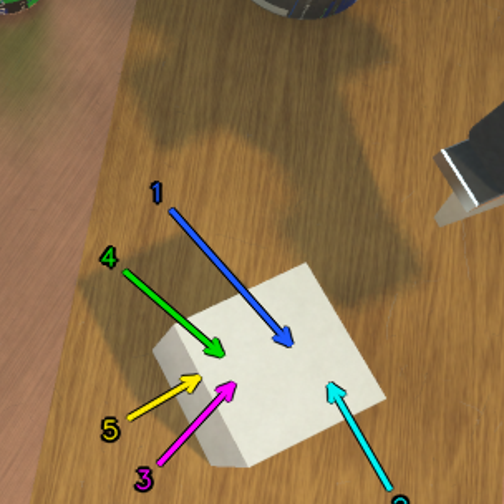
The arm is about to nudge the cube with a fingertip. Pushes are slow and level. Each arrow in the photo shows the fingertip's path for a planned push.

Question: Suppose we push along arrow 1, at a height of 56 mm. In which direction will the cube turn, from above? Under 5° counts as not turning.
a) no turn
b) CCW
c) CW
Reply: c
